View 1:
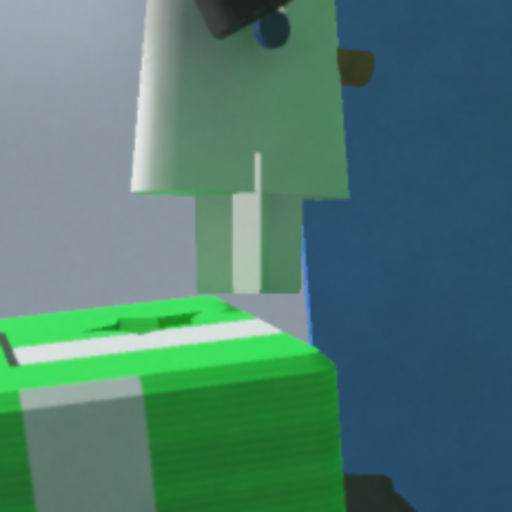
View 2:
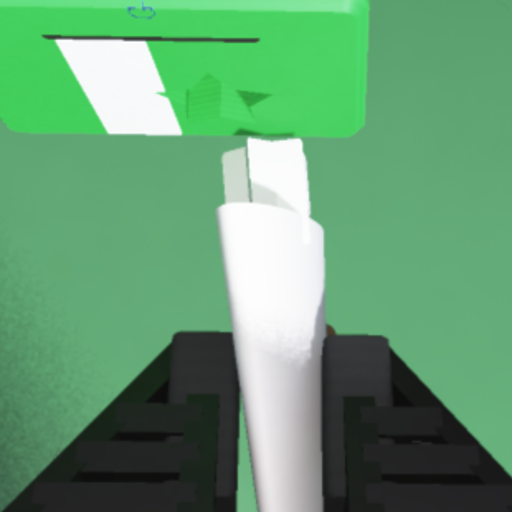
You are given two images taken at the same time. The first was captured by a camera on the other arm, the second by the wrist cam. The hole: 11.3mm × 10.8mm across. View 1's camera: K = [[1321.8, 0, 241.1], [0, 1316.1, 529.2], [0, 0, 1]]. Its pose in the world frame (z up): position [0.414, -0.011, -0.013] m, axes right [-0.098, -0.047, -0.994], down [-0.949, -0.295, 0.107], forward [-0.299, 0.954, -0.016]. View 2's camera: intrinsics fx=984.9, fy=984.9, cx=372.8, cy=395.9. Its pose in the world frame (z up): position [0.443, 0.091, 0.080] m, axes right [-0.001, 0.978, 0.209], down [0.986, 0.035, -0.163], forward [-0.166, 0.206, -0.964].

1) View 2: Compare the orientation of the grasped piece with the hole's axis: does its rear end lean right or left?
right

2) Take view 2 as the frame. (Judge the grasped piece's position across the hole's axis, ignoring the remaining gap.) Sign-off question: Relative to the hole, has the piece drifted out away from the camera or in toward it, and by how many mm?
Out away from the camera, 8 mm

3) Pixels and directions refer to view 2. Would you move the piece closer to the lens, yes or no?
Yes

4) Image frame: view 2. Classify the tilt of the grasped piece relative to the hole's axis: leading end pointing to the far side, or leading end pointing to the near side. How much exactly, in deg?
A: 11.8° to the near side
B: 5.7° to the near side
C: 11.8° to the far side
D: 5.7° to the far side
B

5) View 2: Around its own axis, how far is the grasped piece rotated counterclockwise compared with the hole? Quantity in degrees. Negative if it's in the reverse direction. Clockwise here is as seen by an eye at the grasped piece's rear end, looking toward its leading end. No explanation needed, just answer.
19.9

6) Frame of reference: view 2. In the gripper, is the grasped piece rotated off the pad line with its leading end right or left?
left

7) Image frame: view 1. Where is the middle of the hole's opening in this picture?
(151, 323)

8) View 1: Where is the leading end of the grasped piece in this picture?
(244, 292)

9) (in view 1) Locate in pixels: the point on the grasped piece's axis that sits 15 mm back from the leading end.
(244, 106)

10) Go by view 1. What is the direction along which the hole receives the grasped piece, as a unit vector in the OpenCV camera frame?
[0.09, 0.95, 0.30]

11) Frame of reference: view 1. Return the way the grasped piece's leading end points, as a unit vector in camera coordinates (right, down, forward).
[0.00, 0.98, 0.19]

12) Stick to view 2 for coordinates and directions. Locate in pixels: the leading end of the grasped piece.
(266, 149)

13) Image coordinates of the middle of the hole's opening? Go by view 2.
(216, 102)

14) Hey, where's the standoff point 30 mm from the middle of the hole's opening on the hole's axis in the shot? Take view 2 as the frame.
(207, 410)

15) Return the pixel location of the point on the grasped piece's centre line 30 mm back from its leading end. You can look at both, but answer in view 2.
(289, 434)

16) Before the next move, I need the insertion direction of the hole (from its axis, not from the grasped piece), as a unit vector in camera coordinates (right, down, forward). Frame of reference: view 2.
[0.00, -0.99, 0.15]

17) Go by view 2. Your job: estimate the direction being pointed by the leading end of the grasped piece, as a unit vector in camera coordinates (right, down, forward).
[-0.08, -1.00, 0.04]

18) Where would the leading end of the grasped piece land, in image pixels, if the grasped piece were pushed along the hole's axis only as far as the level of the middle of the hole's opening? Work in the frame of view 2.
(267, 139)

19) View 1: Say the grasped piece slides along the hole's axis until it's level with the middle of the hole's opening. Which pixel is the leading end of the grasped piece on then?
(245, 305)
